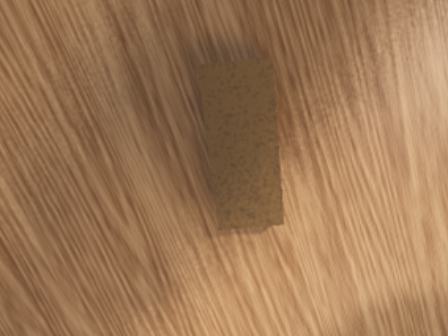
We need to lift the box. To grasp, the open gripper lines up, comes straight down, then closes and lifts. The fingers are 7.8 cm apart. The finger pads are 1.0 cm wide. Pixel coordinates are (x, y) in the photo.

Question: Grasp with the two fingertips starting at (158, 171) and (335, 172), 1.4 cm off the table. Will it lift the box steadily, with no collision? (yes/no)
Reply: yes
